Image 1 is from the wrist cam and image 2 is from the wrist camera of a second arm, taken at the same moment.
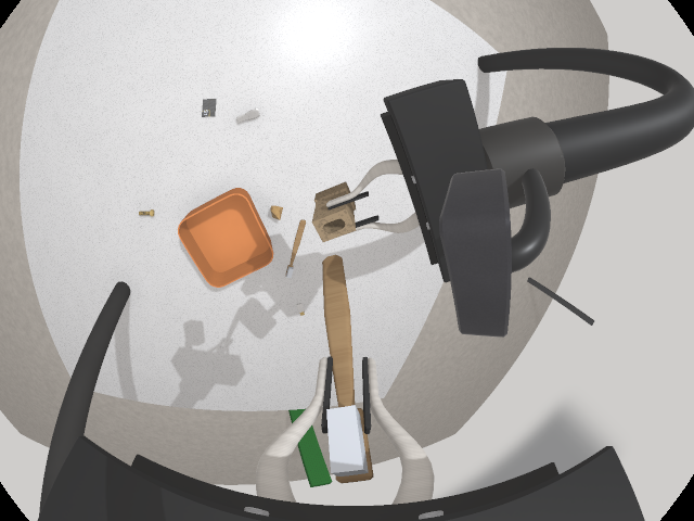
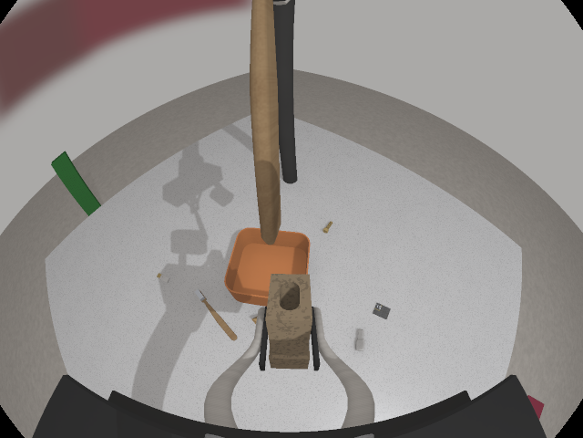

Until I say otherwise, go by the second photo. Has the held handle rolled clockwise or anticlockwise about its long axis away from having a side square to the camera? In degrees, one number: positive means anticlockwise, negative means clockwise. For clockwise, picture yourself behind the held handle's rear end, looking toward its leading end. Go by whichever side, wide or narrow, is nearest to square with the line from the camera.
-17
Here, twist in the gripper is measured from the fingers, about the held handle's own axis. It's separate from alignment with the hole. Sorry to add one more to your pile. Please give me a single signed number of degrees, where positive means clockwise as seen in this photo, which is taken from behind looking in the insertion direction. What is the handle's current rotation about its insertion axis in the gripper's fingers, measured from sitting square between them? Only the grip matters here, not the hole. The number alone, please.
-13
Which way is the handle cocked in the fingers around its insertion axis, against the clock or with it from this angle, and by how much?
Against the clock, 13°
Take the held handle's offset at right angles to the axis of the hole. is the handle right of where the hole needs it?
no
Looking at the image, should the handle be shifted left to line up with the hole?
No
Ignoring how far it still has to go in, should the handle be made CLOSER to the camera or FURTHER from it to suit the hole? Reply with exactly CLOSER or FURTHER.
CLOSER
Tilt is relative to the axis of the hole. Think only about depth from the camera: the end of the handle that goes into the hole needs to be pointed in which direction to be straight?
Toward the camera
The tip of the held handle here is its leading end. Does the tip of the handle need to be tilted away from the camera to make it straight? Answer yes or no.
no
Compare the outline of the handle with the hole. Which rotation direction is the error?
Clockwise
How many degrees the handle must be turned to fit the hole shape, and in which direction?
10° counterclockwise
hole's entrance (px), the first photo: [334, 226]
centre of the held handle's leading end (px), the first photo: [332, 257]
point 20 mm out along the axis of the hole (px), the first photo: [333, 241]
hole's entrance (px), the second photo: [289, 295]
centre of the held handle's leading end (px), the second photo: [272, 237]
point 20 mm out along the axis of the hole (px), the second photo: [289, 261]
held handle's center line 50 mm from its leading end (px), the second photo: [264, 86]
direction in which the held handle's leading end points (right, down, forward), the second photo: [0.00, 0.82, 0.57]
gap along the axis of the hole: 28.0 mm
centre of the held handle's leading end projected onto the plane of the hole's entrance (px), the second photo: [275, 288]
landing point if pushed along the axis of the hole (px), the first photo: [333, 235]
